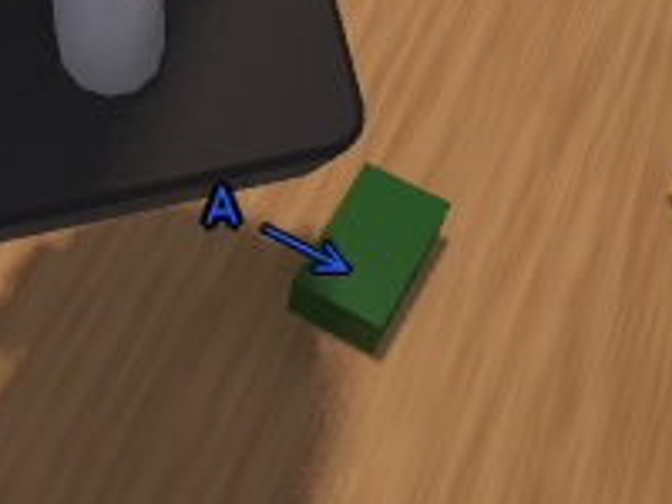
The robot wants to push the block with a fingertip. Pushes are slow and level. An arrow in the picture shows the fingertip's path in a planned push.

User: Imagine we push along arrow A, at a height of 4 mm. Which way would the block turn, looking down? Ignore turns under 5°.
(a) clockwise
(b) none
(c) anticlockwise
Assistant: c
